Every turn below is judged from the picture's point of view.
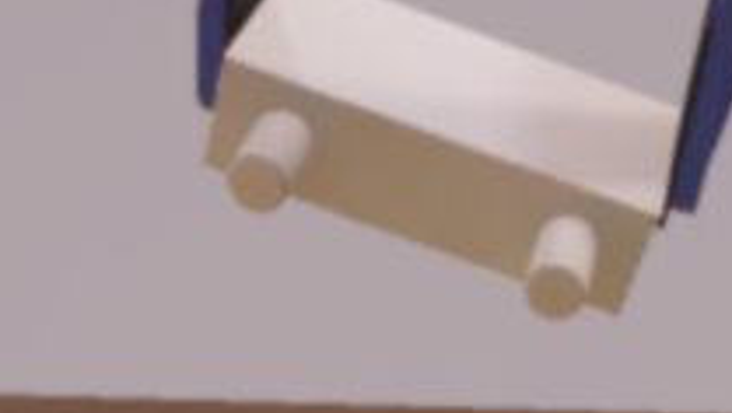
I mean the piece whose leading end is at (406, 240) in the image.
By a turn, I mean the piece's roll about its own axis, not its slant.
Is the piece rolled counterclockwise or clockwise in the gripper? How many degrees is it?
clockwise, 9°

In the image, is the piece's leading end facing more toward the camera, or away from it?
toward
